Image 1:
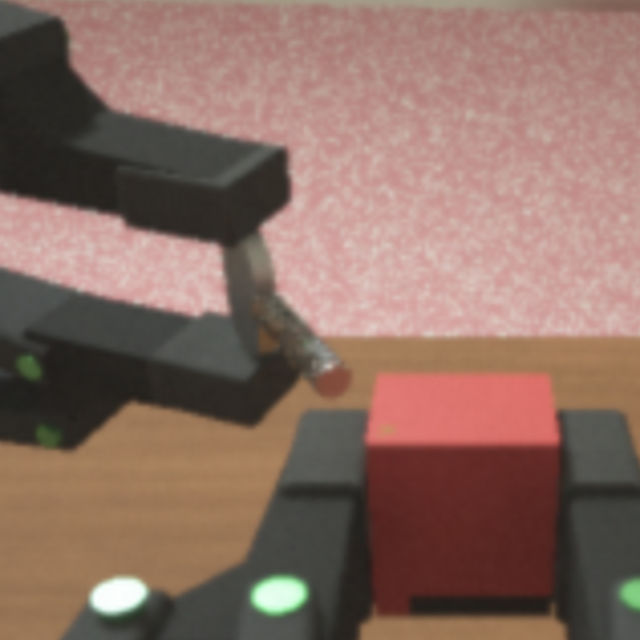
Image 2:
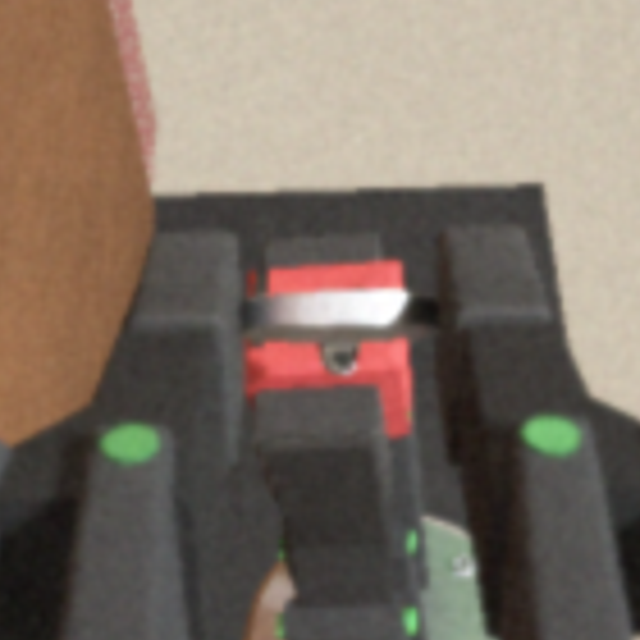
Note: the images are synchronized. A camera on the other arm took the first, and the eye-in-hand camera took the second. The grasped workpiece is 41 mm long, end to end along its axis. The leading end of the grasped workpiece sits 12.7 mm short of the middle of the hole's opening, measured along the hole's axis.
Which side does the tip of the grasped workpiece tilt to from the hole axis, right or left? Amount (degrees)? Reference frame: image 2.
2 degrees left
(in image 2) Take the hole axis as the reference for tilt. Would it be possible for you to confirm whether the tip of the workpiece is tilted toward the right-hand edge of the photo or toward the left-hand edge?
It is tilted toward the left-hand edge.
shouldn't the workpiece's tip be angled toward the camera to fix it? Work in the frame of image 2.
yes
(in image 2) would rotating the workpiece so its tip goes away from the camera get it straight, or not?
no
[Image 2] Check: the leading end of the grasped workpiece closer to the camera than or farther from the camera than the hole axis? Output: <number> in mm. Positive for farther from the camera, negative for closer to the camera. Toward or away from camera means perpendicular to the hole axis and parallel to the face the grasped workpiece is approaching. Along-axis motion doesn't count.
-20
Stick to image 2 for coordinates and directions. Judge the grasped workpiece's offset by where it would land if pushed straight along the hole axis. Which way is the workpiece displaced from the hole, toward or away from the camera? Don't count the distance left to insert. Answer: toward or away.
toward
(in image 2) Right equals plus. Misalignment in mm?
-3 mm
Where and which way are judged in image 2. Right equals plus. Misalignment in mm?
-3 mm
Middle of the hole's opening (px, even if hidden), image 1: [478, 422]
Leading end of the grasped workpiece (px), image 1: [334, 382]
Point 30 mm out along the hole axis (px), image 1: [476, 334]
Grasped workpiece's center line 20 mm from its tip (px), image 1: [281, 322]
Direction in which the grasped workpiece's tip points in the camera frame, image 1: [0.50, 0.53, -0.68]
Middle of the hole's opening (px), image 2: [351, 300]
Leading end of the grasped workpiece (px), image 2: [339, 355]
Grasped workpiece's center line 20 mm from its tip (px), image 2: [338, 335]
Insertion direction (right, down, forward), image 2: [0.12, 0.61, 0.79]
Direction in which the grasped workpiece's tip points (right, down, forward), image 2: [0.00, 0.13, 0.99]
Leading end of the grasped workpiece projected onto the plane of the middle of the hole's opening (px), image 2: [349, 406]
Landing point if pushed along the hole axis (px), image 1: [324, 423]
